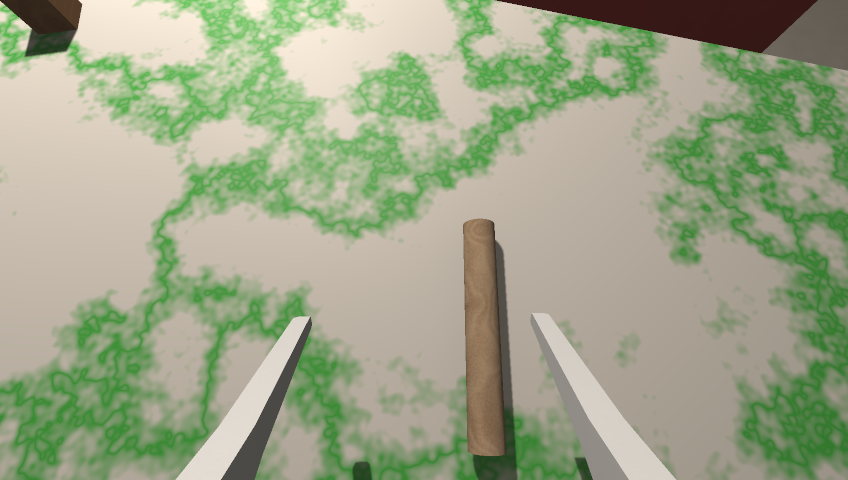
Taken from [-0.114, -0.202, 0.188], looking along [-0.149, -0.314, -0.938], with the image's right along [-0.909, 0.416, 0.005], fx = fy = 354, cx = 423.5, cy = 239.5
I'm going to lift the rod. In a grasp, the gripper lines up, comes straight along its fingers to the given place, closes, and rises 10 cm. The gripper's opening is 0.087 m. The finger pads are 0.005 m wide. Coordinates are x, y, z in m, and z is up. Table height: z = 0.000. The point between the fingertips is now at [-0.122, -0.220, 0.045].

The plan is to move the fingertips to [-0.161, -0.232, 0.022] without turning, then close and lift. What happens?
The fingers miss it, and close on air.

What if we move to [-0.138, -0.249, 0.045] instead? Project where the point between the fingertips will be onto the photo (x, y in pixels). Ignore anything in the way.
[427, 239]

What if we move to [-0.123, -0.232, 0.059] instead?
[409, 282]

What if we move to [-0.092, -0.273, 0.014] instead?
[324, 255]
